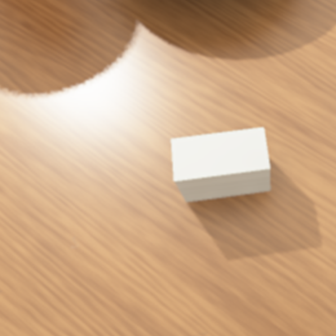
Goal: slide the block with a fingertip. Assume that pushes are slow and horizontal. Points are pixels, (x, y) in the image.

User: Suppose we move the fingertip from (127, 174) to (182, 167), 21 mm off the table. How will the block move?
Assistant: It slides along with almost no turn.

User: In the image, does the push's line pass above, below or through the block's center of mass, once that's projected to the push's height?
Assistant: Through it

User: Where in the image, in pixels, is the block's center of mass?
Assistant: (223, 166)

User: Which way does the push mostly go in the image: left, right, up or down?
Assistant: right
